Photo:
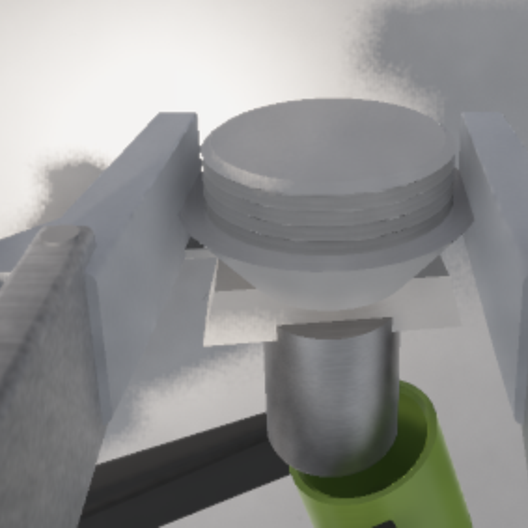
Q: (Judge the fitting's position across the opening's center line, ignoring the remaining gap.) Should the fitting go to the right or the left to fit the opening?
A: It should go to the right.
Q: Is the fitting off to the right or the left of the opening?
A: It's off to the left.
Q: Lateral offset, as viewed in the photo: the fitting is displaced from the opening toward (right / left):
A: Left
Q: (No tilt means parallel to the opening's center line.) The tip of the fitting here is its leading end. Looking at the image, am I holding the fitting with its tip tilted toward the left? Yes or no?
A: Yes
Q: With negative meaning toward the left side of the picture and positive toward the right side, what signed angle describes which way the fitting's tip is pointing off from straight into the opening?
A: -16.6°
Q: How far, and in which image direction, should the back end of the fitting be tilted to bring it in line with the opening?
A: 16.6° to the left
